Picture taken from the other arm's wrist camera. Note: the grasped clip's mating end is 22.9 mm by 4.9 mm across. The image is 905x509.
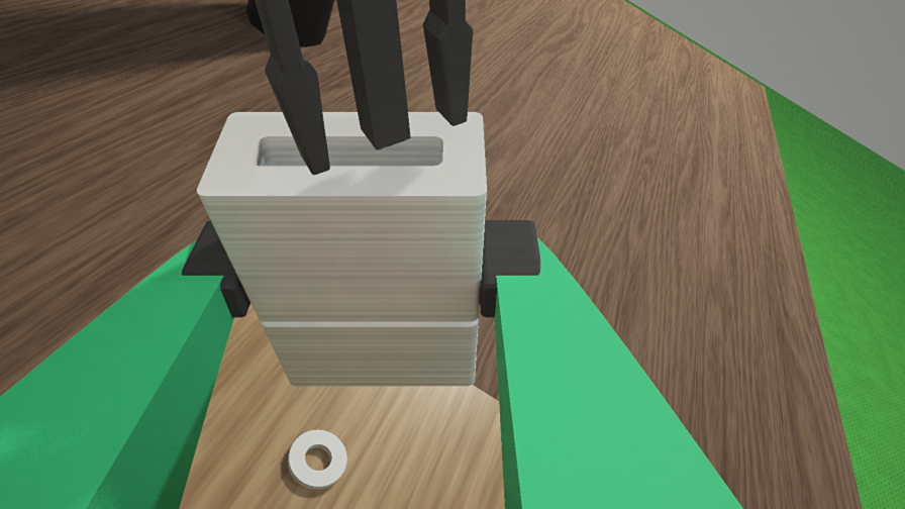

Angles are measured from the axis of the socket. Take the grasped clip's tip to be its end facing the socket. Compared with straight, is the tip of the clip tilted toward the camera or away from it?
The tip is tilted 2° toward the camera.
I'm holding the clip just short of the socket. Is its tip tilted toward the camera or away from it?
Toward the camera.
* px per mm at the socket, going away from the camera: 5.0
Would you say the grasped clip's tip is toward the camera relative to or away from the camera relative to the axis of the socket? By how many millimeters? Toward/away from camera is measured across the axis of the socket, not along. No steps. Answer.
1.2 mm toward
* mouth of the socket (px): (349, 150)
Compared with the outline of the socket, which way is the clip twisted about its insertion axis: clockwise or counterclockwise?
It's twisted counterclockwise.
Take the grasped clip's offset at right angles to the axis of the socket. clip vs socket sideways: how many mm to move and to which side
4.8 mm, left
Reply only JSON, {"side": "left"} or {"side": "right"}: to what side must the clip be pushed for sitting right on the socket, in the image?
{"side": "left"}
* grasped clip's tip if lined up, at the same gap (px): (346, 135)
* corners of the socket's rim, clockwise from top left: (260, 136), (443, 136), (442, 165), (249, 165)
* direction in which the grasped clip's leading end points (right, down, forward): [0.03, 0.66, 0.75]
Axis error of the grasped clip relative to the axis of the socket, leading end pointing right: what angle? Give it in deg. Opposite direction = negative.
1
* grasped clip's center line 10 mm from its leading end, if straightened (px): (377, 63)
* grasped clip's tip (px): (385, 136)
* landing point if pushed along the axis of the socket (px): (387, 151)
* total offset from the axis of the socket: 4.9 mm
